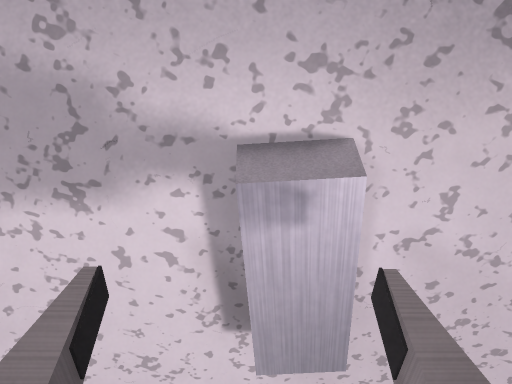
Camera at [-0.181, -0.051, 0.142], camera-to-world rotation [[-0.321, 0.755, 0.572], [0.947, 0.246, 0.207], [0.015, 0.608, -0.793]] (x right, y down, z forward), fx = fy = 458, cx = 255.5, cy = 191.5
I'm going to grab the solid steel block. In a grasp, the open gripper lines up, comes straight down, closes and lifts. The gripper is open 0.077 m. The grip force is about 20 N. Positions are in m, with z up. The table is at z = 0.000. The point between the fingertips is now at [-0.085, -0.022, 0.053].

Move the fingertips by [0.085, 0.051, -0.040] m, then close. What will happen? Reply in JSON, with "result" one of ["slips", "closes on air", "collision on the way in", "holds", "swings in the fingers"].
{"result": "swings in the fingers"}

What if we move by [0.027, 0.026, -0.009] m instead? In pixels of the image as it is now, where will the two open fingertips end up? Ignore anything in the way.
[179, 326] and [399, 327]

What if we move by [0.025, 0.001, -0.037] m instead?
[123, 249] and [325, 251]

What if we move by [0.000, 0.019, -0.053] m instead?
[189, 186] and [388, 189]
